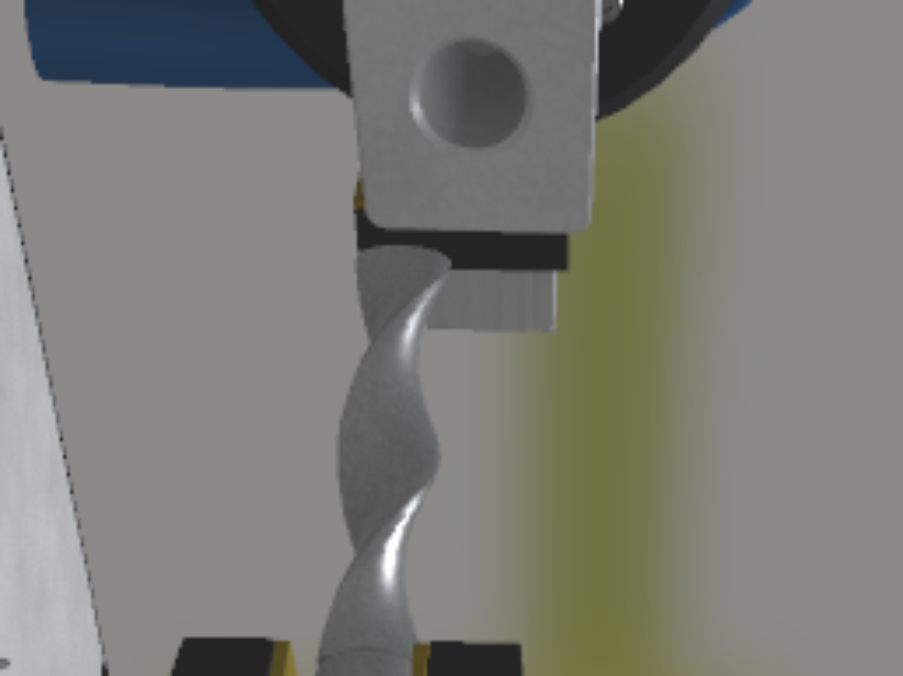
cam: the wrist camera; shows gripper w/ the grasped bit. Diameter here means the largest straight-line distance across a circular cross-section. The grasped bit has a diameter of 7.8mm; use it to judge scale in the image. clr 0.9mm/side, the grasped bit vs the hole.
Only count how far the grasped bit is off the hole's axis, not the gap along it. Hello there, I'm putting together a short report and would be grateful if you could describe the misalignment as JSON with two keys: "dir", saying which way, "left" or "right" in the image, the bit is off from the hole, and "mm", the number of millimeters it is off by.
{"dir": "left", "mm": 4}

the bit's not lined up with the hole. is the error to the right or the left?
to the left

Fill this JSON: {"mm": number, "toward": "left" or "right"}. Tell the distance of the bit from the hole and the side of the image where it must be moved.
{"mm": 4, "toward": "right"}

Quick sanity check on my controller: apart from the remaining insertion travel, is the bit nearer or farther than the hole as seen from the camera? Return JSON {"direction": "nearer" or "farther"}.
{"direction": "farther"}

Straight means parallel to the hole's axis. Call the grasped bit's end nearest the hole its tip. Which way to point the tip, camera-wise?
Away from the camera.

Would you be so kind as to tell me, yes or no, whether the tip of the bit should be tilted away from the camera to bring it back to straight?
Yes

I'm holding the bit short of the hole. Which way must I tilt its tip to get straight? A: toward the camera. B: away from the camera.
B
